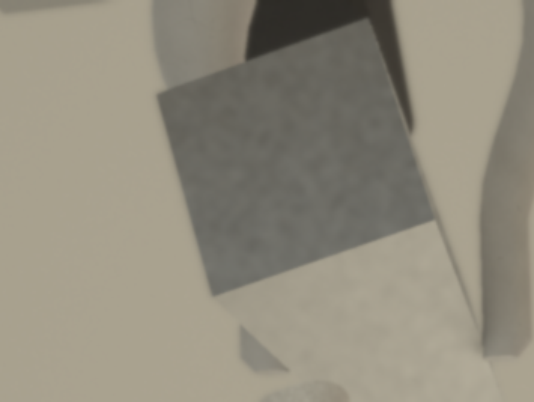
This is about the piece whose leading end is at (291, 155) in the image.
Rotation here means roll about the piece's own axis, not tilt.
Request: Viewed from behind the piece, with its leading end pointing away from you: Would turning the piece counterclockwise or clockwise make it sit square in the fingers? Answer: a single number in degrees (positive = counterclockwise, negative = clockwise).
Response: 17

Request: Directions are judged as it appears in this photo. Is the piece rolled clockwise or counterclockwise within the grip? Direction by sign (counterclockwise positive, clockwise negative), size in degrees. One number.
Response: 17
